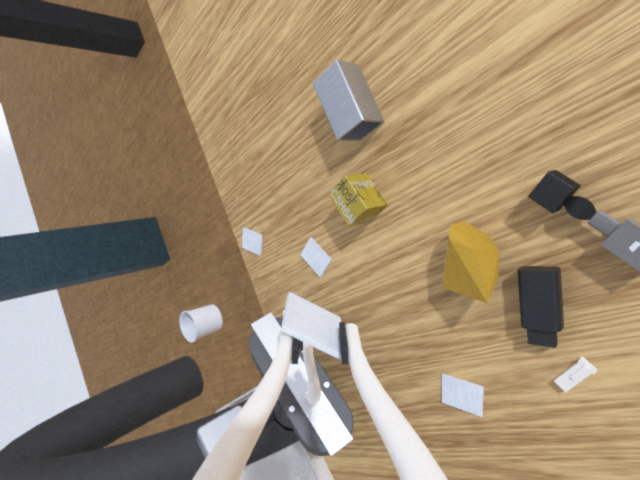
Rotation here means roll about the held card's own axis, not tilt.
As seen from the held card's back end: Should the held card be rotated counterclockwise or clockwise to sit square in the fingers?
Counterclockwise

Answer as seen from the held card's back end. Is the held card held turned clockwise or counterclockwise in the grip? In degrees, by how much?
Clockwise, 28 degrees
